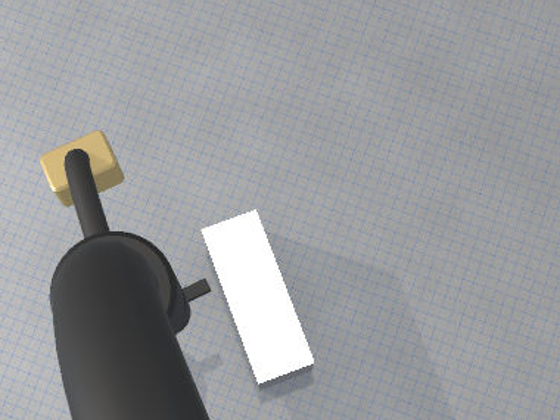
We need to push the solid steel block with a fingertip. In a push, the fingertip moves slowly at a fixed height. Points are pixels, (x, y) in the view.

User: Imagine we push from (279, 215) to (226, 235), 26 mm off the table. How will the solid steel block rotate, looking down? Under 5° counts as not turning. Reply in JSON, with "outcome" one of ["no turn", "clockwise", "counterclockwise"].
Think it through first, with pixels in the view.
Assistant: In the view, it goes mostly left.
The center of mass is at (257, 301).
The push's line passes above the center of mass.
Pushing left, above the center of mass, turns it counterclockwise.
Answer: {"outcome": "counterclockwise"}
